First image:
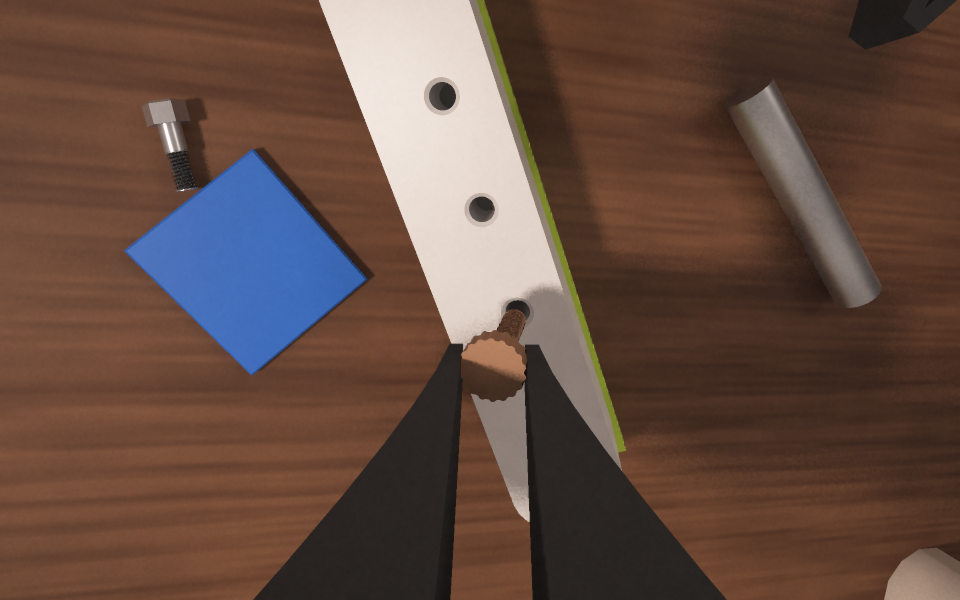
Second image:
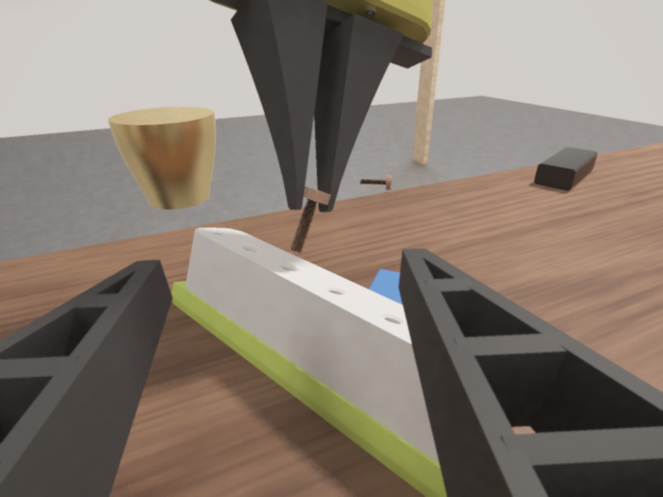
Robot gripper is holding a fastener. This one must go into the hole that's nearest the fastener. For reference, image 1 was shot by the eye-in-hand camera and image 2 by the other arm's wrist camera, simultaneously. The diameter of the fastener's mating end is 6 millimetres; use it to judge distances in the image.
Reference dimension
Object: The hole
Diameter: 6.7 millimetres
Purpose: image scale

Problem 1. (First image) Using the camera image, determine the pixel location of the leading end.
(514, 319)
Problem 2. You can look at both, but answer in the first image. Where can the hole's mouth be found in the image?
(517, 313)
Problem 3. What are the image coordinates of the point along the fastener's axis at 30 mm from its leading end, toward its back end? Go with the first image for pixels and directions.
(492, 369)
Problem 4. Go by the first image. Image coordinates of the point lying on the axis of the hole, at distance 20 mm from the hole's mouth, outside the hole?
(514, 342)
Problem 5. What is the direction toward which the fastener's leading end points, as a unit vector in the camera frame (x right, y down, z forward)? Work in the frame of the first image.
[0.20, -0.30, 0.93]
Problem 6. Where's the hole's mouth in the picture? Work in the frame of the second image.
(289, 267)
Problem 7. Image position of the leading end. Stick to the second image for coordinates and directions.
(295, 251)
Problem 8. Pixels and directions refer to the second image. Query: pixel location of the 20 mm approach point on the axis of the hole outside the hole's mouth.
(298, 228)
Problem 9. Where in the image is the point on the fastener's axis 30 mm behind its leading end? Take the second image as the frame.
(315, 191)
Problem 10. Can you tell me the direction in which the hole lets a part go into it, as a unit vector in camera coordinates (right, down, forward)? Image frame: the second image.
[-0.23, 0.95, 0.20]
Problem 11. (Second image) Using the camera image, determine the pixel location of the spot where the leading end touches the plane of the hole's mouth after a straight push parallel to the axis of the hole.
(291, 269)
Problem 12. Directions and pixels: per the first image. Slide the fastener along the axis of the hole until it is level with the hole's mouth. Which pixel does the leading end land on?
(515, 308)
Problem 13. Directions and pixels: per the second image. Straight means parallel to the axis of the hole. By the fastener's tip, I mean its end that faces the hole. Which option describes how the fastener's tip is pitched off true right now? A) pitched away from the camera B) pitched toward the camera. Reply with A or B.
B
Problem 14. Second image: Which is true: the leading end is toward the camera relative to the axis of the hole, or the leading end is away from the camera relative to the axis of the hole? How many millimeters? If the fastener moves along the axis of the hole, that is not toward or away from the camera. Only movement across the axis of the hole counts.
toward, 1.1 mm
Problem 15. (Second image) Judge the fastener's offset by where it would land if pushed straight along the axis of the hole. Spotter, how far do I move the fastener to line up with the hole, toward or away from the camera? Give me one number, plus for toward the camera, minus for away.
-1.1 mm
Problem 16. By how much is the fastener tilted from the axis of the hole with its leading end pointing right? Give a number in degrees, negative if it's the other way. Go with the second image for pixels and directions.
-6
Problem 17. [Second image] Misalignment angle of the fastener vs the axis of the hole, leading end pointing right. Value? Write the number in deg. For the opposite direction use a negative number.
-6
